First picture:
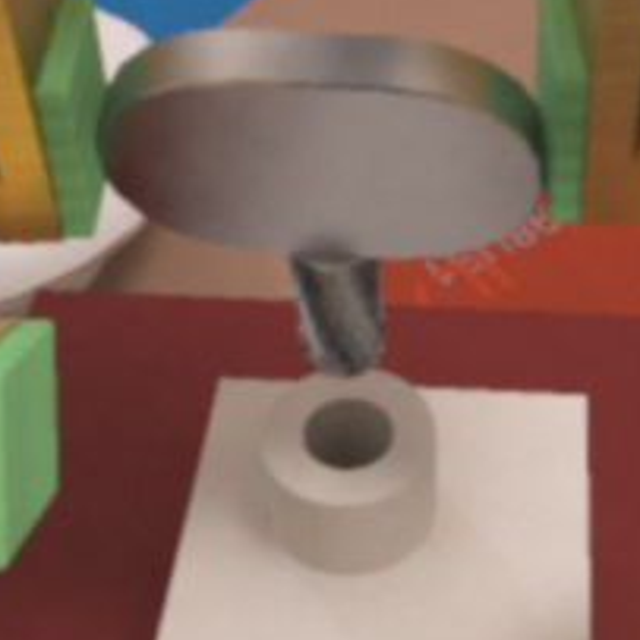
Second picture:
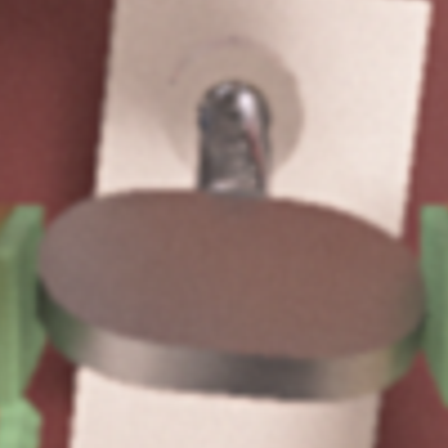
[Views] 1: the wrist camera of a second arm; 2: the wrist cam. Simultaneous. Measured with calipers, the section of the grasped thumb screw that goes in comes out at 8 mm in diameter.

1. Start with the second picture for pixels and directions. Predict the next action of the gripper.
Swing the grasped thumb screw's back end 16.8 degrees toward the top of the picture, pivoting on its tip. Move the grasped thumb screw 2 mm toward the bottom of the picture. Then slide it straight in.

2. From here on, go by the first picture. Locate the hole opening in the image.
(348, 433)

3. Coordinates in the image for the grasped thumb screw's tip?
(343, 343)

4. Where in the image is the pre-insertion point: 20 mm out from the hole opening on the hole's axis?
(338, 289)

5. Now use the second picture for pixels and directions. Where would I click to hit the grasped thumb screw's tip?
(233, 115)

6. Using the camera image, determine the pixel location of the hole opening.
(233, 117)

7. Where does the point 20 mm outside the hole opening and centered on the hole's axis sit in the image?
(234, 152)

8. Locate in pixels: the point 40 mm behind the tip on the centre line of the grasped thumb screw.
(231, 335)

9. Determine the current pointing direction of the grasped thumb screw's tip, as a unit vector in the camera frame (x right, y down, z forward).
[0.01, -0.39, 0.92]

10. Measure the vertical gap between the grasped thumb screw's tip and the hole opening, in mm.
10 mm

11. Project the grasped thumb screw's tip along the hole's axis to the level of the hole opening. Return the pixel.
(233, 99)

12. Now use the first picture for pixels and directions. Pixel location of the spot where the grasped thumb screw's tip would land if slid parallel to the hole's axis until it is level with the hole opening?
(348, 415)
